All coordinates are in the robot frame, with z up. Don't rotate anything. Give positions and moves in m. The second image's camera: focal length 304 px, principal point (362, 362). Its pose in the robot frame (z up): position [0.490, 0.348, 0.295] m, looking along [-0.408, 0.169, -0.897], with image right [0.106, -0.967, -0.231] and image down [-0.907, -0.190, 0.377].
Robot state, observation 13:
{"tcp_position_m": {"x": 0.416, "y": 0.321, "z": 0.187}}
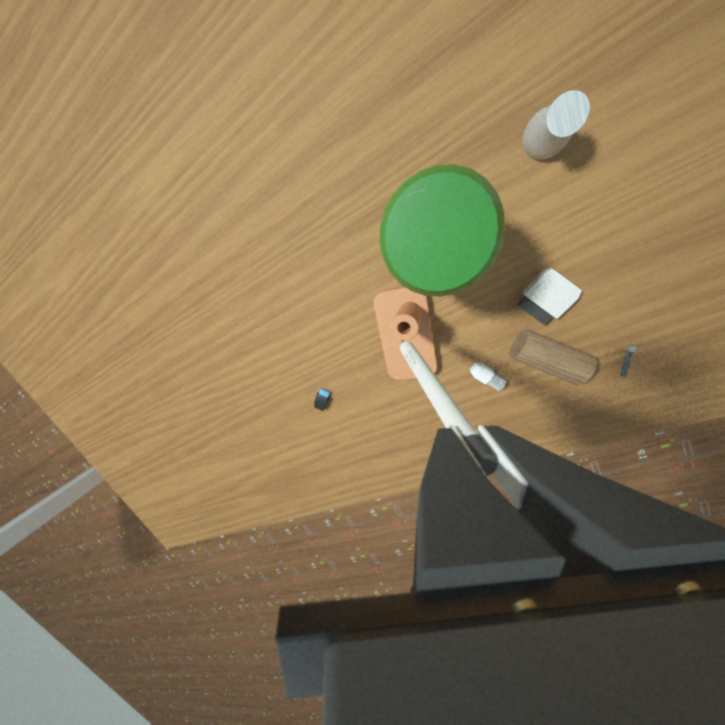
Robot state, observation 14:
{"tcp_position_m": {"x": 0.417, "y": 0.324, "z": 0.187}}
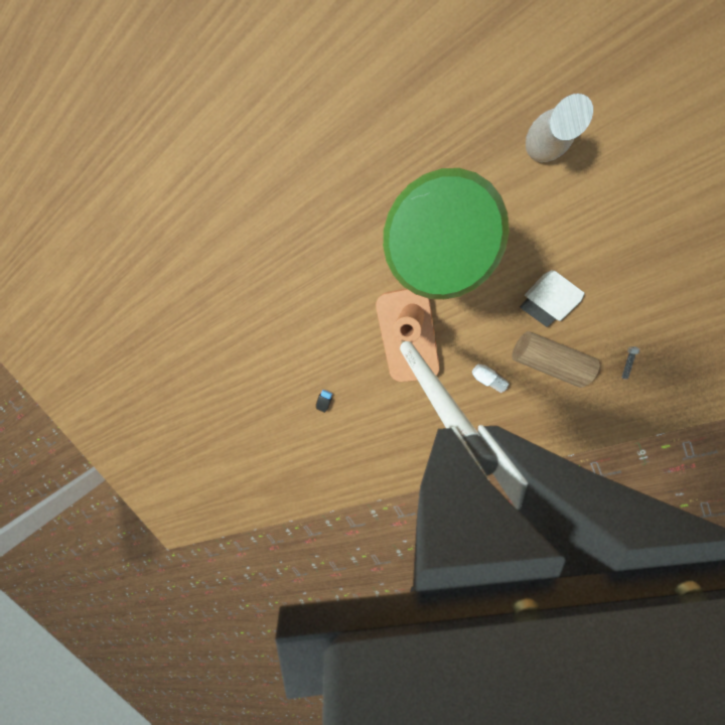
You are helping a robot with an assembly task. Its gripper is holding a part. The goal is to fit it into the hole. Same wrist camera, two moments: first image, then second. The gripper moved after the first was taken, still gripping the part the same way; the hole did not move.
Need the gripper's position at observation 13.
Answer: {"x": 0.416, "y": 0.321, "z": 0.187}

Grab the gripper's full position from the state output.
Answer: {"x": 0.417, "y": 0.324, "z": 0.187}

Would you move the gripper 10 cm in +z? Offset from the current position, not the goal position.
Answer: {"x": 0.000, "y": 0.000, "z": 0.100}
